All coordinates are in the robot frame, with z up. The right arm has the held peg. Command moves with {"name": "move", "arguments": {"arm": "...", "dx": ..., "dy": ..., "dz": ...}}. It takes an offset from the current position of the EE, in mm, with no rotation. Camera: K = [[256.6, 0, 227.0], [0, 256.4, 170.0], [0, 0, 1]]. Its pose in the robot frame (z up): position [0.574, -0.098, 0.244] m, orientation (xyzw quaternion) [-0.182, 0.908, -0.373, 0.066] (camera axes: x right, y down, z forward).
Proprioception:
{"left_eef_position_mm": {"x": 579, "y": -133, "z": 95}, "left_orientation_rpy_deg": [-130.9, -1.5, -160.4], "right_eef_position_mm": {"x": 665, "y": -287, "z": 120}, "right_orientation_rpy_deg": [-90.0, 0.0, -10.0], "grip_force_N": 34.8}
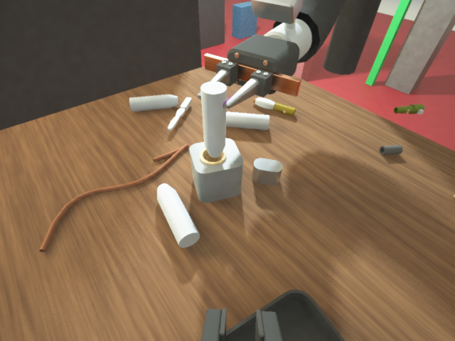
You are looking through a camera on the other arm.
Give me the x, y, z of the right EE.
{"x": 665, "y": -287, "z": 120}
